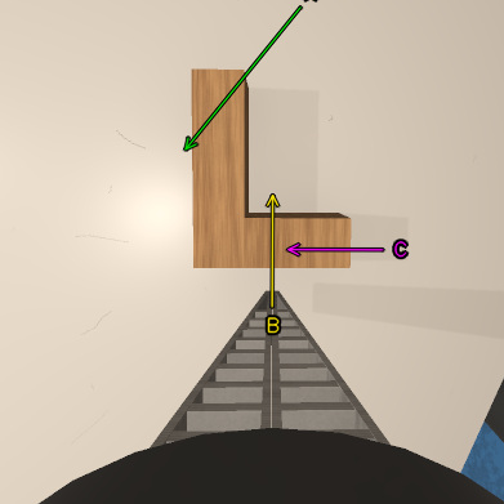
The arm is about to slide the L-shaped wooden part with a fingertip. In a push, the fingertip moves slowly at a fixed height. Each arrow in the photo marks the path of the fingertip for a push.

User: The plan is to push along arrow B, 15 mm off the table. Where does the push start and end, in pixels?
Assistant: From [272, 306] to [272, 195]

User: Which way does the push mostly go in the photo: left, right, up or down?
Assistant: up

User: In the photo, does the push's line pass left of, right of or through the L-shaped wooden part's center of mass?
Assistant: Right of it

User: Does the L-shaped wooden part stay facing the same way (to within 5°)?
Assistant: No.
